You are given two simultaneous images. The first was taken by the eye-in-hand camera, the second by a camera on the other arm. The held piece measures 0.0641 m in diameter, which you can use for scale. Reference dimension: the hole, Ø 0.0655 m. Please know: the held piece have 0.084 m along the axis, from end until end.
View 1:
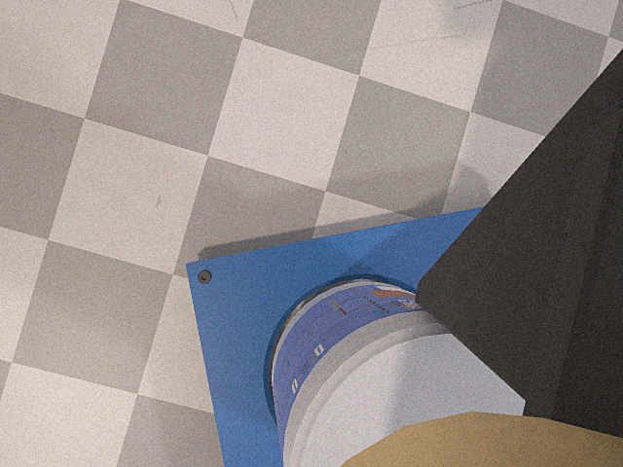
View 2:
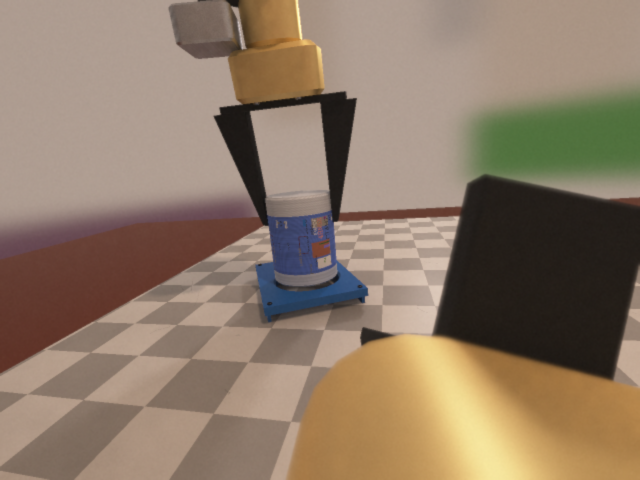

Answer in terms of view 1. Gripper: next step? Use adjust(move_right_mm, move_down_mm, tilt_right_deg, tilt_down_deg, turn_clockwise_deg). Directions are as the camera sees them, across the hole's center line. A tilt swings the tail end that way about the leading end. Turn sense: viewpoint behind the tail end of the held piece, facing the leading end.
adjust(-0.1, 0.4, 0, 0, 0)
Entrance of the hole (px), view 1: [363, 373]
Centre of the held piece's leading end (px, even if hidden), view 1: [364, 373]
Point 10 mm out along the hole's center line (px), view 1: [368, 380]
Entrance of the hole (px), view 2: [307, 277]
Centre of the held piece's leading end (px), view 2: [306, 275]
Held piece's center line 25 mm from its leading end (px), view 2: [304, 252]
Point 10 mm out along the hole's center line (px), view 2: [306, 268]
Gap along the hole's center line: 2.2 mm
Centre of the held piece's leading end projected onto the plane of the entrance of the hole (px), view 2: [306, 277]
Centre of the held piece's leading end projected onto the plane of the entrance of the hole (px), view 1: [363, 372]
